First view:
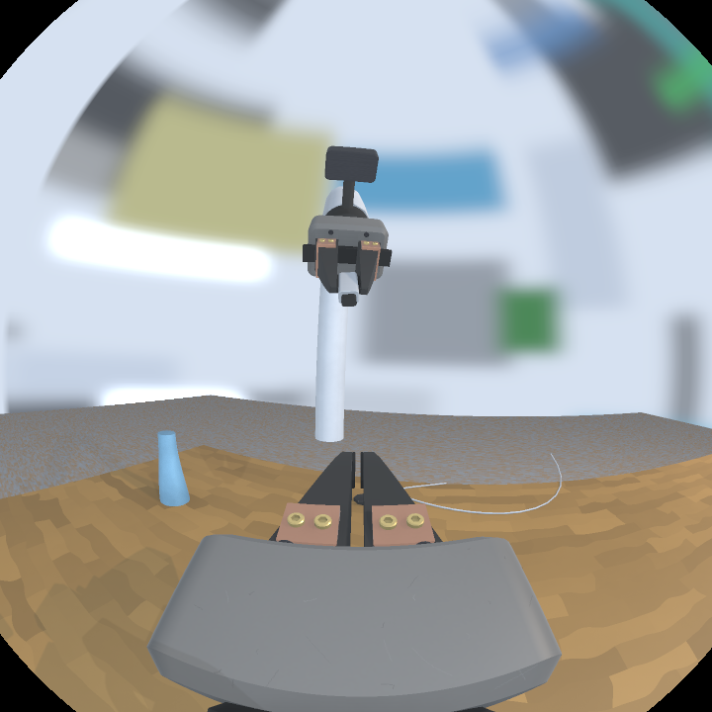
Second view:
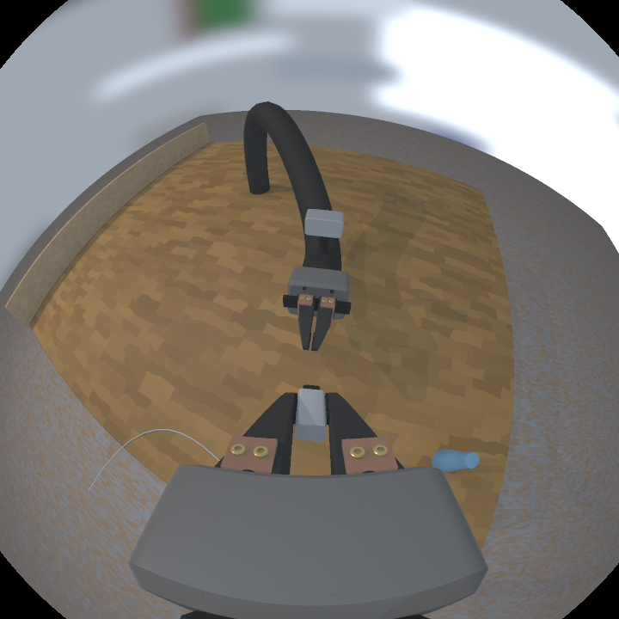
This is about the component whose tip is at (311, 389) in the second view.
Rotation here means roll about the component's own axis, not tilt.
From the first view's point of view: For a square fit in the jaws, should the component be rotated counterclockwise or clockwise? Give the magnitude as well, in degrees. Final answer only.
clockwise, 6.6 degrees

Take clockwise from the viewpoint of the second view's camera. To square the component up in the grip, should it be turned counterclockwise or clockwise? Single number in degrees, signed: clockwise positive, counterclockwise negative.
-6.6

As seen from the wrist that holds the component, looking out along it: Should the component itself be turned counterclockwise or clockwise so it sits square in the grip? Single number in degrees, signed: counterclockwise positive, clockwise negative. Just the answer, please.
6.6
